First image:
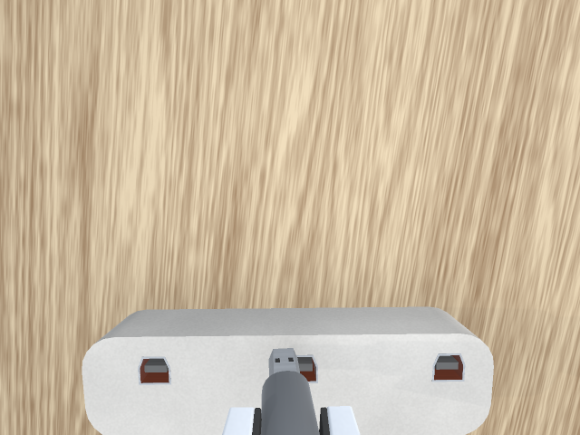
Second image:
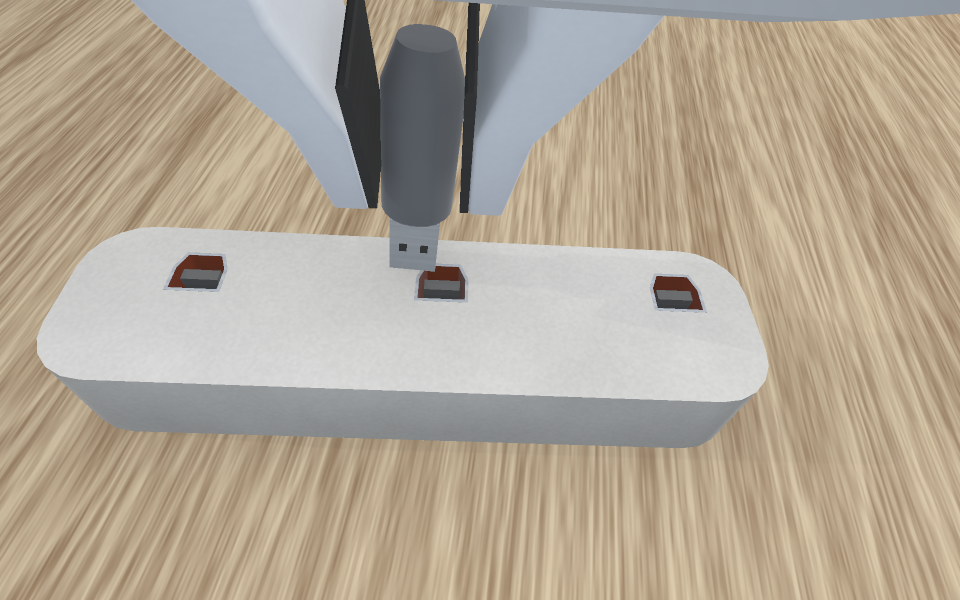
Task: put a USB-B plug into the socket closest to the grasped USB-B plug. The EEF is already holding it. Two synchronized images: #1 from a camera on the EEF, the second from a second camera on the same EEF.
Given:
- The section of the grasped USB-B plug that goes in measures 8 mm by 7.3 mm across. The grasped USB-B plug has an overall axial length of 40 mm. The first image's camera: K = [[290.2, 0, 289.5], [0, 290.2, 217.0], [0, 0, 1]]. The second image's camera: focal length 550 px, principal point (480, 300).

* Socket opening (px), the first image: (301, 369)
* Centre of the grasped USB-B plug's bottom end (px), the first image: (283, 360)
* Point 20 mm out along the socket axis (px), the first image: (305, 426)
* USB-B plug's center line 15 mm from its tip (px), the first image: (286, 398)
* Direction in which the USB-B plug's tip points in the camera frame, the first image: [-0.08, -0.10, 0.99]
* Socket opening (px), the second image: (442, 282)
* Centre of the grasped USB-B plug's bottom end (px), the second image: (413, 255)
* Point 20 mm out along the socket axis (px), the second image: (443, 197)
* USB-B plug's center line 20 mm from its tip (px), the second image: (419, 166)
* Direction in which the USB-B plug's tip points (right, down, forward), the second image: [-0.13, 0.61, 0.78]
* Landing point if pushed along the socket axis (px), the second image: (414, 263)
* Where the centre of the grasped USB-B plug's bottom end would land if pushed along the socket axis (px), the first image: (283, 355)
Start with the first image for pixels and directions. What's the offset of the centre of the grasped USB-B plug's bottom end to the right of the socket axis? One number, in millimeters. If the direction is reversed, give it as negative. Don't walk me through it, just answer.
-5.3
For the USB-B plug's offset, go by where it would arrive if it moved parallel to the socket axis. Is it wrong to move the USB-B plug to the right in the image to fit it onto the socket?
No
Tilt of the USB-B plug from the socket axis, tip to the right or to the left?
Left
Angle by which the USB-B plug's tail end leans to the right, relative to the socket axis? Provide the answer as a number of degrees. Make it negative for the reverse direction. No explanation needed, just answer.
4
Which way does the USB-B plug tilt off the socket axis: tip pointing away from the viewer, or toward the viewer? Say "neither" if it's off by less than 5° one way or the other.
neither
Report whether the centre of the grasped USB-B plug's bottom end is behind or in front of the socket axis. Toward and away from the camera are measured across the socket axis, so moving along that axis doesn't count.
In front
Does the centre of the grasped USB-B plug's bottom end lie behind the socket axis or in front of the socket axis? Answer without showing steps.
In front
